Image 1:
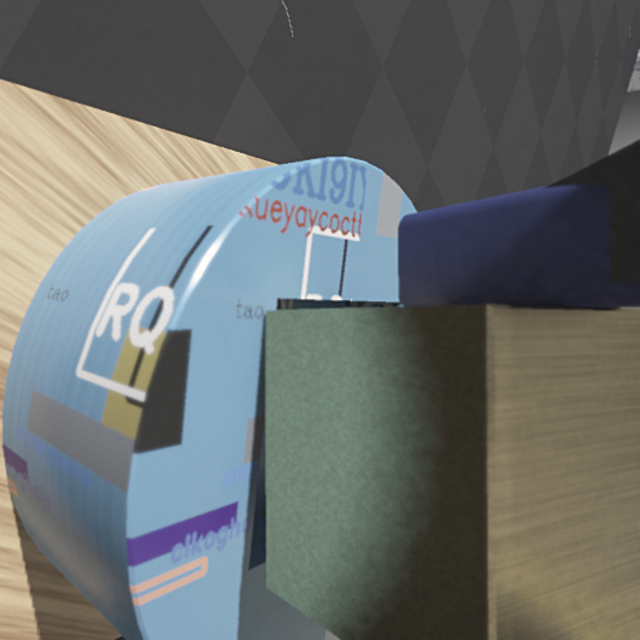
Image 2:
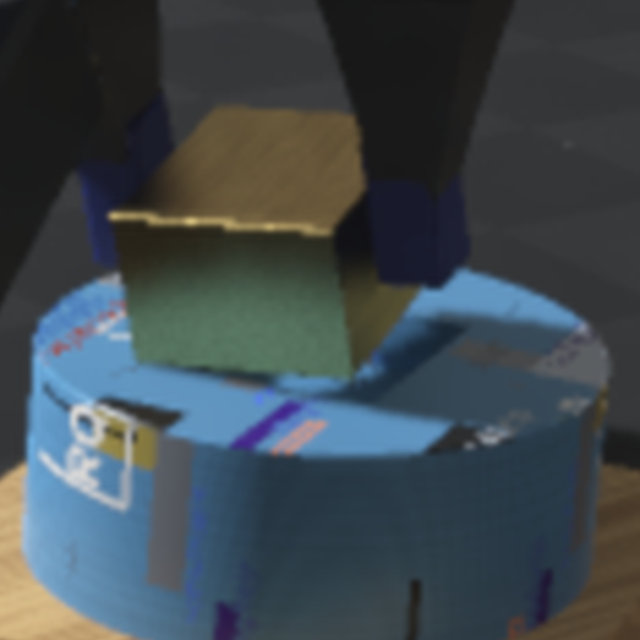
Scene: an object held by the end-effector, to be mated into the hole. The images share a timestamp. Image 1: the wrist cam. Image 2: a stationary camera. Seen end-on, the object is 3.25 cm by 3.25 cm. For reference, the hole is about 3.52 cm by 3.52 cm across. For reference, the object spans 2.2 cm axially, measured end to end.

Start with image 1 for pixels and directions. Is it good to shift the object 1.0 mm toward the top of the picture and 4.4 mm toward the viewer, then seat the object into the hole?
Not yet. That move goes the wrong way. Tilt the object's back end 3° toward the bottom of the picture and 15° away from the viewer, pivoting on its leading end. Move the object 1.0 mm toward the top of the picture and 4.4 mm away from the viewer. Then push it straight in.
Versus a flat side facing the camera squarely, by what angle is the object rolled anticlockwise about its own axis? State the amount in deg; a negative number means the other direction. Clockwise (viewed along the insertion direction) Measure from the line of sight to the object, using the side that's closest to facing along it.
14
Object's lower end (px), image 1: (362, 436)
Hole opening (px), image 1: (334, 420)
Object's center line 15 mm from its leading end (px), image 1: (503, 470)
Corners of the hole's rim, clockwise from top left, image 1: (277, 297), (402, 302), (375, 508), (248, 570)
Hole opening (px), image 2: (306, 341)
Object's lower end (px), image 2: (294, 311)
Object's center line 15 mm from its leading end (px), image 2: (279, 214)
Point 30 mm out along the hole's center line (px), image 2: (322, 133)
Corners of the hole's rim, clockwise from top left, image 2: (133, 355), (248, 282), (470, 327), (370, 405)
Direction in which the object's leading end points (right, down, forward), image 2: [0.09, 0.95, 0.29]
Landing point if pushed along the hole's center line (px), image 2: (291, 350)
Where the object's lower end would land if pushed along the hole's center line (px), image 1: (318, 423)
